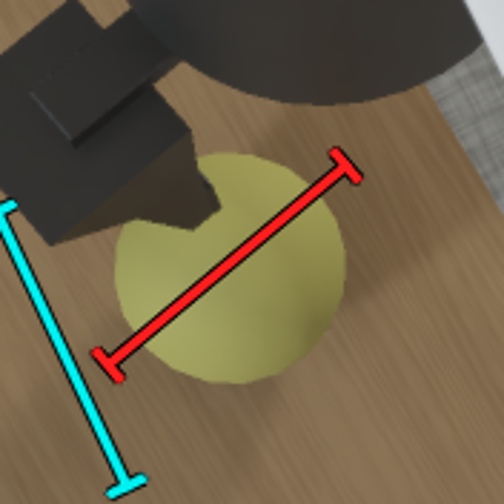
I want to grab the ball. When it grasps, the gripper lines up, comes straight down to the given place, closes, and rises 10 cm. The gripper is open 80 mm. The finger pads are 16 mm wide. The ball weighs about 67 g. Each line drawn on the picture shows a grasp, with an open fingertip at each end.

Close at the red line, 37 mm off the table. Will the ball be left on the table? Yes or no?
No
